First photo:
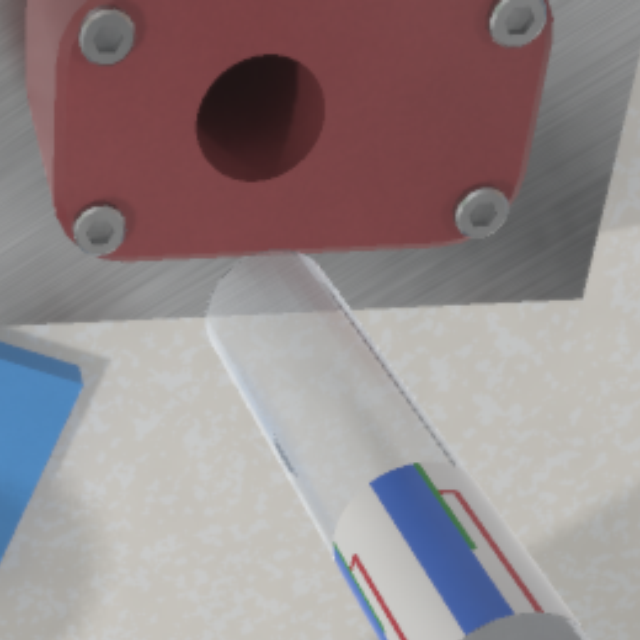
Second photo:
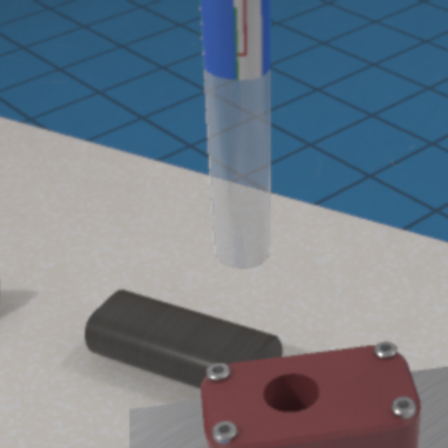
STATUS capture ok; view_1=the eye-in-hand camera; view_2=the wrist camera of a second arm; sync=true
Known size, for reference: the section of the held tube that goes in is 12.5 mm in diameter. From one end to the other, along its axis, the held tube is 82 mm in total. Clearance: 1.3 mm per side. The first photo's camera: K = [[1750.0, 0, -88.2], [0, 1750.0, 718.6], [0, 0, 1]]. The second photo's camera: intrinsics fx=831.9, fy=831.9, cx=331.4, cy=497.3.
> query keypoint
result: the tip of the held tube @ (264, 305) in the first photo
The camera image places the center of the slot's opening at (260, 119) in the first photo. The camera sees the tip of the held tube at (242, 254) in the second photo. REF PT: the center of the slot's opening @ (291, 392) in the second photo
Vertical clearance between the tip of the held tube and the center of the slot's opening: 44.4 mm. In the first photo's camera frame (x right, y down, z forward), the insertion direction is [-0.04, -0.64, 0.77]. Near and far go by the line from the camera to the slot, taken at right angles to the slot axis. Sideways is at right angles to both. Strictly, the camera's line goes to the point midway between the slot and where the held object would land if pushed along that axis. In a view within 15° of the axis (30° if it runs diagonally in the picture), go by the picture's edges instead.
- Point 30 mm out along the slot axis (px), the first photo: (316, 228)
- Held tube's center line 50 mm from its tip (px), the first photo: (453, 598)
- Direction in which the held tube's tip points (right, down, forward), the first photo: [-0.13, -0.63, 0.77]
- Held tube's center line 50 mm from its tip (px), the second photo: (235, 9)
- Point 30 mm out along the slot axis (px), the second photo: (282, 300)
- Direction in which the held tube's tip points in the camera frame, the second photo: [-0.06, 0.66, 0.75]
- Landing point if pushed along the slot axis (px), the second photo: (261, 399)
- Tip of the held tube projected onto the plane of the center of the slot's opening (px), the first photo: (191, 130)
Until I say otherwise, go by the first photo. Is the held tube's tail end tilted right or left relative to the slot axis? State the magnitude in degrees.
Right, 4.9°
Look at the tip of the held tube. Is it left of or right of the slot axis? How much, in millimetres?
Left, 7.6 mm
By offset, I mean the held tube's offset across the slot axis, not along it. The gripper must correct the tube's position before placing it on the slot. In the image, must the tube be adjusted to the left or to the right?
To the right
